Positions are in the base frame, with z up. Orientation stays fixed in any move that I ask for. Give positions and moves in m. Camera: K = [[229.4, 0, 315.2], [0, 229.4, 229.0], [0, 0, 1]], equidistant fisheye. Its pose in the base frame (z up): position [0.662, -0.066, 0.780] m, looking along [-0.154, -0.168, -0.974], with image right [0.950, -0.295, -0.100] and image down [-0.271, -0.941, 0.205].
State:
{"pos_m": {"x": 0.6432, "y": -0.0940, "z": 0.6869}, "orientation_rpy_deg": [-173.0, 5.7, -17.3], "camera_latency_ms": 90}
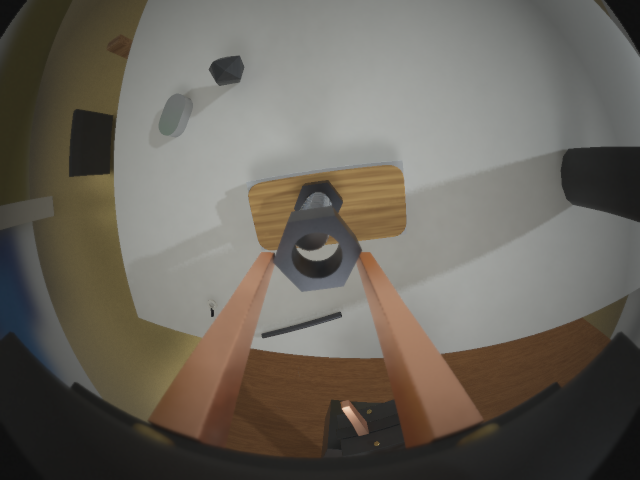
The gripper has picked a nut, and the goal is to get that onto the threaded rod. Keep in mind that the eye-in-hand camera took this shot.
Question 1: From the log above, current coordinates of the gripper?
{"x": 0.6432, "y": -0.0940, "z": 0.6869}
